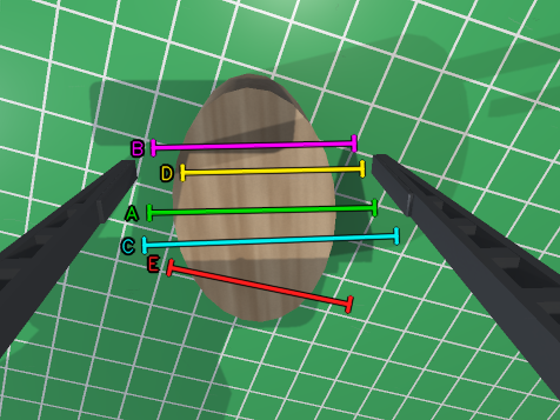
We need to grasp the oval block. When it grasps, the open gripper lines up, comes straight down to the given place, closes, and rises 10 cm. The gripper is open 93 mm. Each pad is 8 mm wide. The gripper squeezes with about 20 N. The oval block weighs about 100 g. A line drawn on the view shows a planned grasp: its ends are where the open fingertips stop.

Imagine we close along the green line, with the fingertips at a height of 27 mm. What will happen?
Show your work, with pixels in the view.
Open fingertips: (149, 212) and (374, 207)
Way in: clear.
The fingers overlap it by 3 mm from their tips.
Width at the pads: 65 mm
Once gripped, the pads press on it head-on.
Weight: about 100 g
Center of mass: (254, 196), 1 mm horizontally from the middle of where it's gripped
The pads can hold that.
Answer: It's held firmly, and lifts cleanly.
